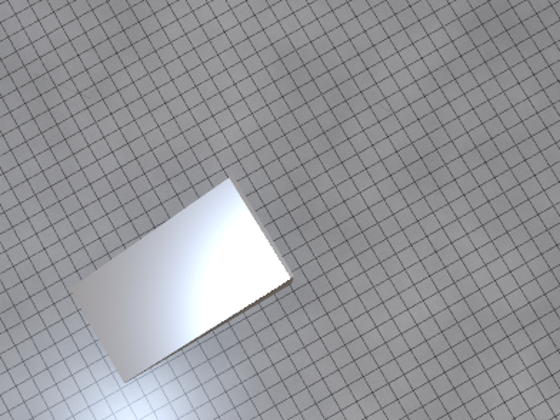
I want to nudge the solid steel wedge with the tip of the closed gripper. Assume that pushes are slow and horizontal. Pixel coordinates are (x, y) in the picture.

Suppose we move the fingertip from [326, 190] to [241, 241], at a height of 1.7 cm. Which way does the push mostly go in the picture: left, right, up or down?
left

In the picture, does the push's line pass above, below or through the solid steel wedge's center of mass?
Through it

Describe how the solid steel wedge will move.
It slides along with almost no turn.
